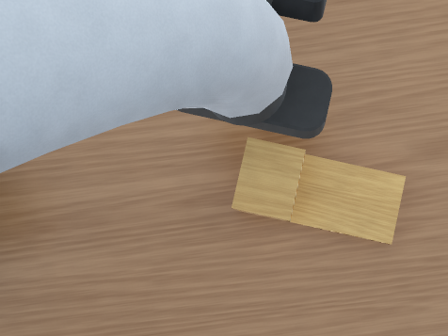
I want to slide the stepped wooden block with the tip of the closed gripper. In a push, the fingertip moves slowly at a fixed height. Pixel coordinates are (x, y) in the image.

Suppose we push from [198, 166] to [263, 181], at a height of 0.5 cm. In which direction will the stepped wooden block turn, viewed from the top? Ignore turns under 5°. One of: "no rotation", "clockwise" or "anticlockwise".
no rotation

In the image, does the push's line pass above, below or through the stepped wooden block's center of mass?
Through it

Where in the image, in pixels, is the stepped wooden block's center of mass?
[301, 188]

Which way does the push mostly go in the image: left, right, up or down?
right
